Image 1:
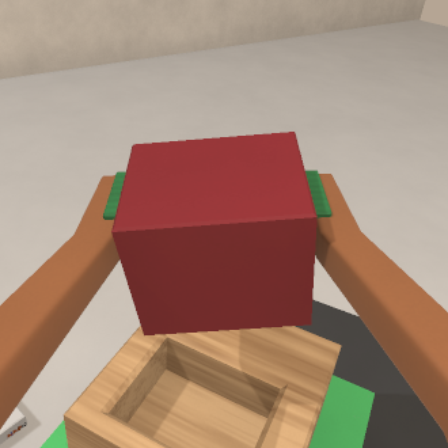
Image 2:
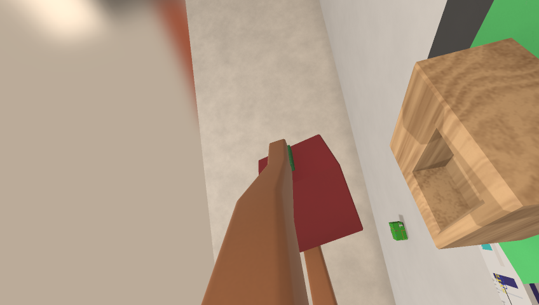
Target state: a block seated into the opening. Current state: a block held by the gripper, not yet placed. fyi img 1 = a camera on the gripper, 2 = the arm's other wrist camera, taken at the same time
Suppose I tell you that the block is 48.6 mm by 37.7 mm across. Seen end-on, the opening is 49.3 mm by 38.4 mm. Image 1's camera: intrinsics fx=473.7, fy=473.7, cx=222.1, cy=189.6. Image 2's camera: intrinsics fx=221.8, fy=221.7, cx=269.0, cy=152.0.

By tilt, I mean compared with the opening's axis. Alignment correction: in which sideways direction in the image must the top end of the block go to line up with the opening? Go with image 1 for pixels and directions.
Right

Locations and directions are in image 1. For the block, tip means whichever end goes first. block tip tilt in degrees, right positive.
9
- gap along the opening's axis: 47.0 mm
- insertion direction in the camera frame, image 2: [0.96, -0.20, -0.18]
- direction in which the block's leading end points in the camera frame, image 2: [0.91, -0.40, -0.15]

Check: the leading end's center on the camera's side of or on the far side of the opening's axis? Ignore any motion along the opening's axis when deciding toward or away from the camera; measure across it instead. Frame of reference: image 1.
far side
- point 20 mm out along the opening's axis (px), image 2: (395, 189)
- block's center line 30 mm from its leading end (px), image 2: (294, 197)
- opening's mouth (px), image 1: (198, 397)
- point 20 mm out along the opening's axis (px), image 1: (201, 359)

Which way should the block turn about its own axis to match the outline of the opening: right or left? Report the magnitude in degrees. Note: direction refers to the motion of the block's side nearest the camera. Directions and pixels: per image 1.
left, 27 deg
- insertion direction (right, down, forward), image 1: [-0.08, 0.85, 0.52]
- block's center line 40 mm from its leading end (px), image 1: (214, 183)
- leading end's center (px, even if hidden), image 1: (225, 281)
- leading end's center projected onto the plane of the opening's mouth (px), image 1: (215, 376)
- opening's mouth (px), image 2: (435, 182)
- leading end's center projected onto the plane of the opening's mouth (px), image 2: (426, 164)
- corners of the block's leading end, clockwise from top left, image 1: (158, 246), (291, 236), (308, 324), (147, 334)

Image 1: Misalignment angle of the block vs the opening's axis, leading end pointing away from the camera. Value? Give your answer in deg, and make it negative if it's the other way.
8

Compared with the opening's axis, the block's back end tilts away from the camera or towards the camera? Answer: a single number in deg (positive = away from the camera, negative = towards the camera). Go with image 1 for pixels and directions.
-8
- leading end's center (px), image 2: (340, 179)

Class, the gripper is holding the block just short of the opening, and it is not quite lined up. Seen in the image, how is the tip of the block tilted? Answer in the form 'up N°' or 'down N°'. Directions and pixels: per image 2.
up 12°
